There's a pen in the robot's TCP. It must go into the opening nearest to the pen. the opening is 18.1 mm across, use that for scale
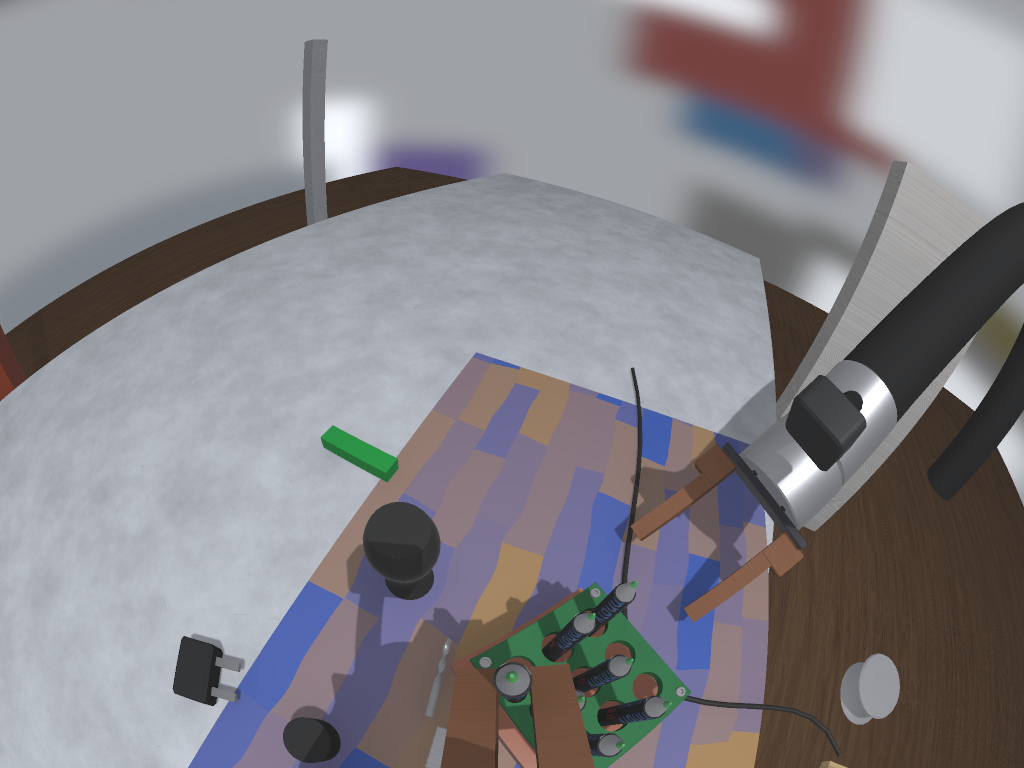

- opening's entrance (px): (519,671)
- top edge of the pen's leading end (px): (515,684)
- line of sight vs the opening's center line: 11.9°
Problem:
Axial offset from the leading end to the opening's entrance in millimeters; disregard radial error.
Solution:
Can't tell exactly from nearly end-on: roughly 0 to 22 mm. A side view would settle it.
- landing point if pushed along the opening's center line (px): (510,695)
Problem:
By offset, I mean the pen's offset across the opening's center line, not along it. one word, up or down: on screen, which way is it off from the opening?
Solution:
down
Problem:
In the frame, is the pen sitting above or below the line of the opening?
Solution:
Below
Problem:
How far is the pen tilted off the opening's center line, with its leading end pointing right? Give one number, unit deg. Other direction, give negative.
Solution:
8.4
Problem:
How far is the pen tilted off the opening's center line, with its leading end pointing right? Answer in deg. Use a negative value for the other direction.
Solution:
8.4
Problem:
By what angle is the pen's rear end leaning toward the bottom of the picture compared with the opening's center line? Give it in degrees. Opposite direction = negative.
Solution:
2.7
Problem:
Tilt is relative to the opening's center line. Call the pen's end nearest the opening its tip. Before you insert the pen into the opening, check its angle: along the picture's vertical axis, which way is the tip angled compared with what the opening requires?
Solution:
Up
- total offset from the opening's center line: 14 mm
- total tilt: 8.8°
